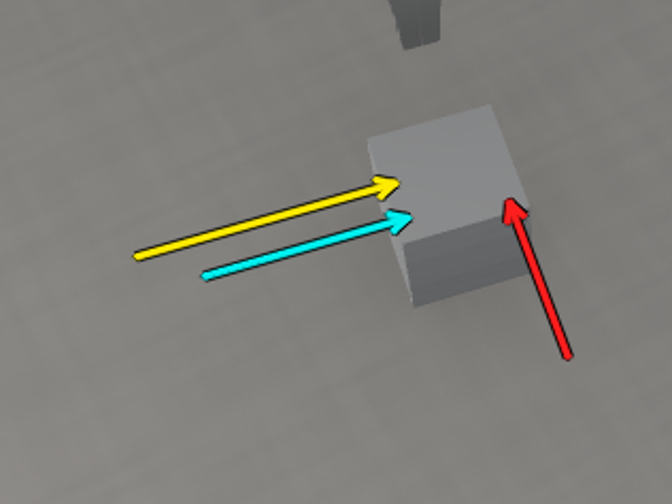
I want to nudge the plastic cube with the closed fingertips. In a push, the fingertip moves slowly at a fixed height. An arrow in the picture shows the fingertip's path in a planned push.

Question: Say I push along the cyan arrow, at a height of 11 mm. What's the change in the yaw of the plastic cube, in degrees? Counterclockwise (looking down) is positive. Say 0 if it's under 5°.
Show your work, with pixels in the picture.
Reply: The push goes from (205, 276) to (407, 217).
In the picture, it goes mostly right.
The center of mass is at (451, 206).
The push's line passes through the center of mass.
Pushing right, through the center of mass, slides it with almost no turn.
Answer: 0
